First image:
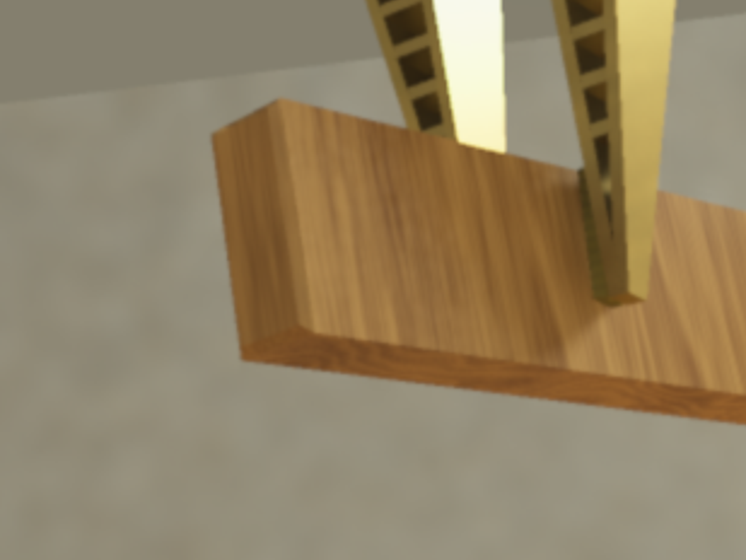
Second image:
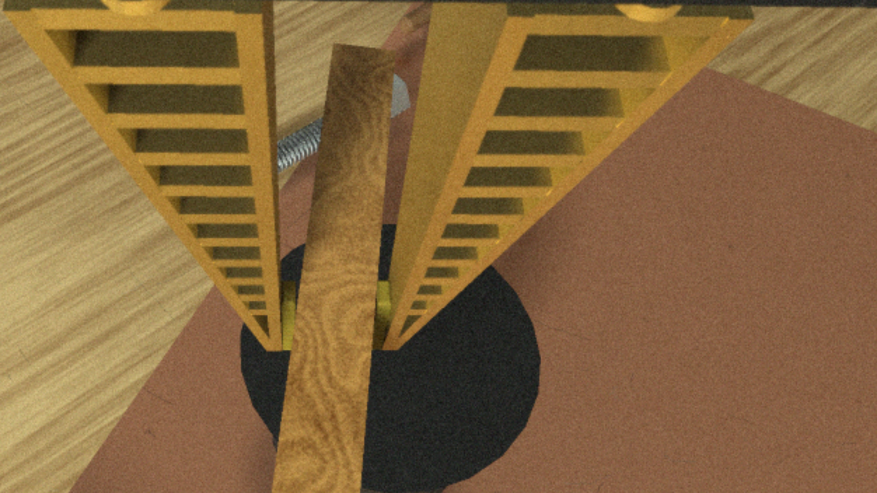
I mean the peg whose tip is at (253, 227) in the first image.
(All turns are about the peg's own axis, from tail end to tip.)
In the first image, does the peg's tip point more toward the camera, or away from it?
Toward
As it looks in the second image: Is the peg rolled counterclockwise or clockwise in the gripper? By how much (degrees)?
2° clockwise
